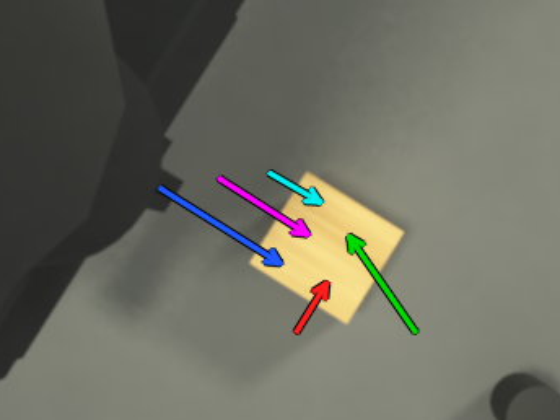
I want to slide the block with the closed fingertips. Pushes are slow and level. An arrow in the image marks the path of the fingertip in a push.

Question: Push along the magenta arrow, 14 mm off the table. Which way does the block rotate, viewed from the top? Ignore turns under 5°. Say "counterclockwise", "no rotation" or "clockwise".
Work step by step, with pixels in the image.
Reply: The push goes from (219, 178) to (307, 234).
In the image, it goes mostly right.
The center of mass is at (328, 248).
The push's line passes through the center of mass.
Pushing right, through the center of mass, slides it with almost no turn.
Answer: no rotation
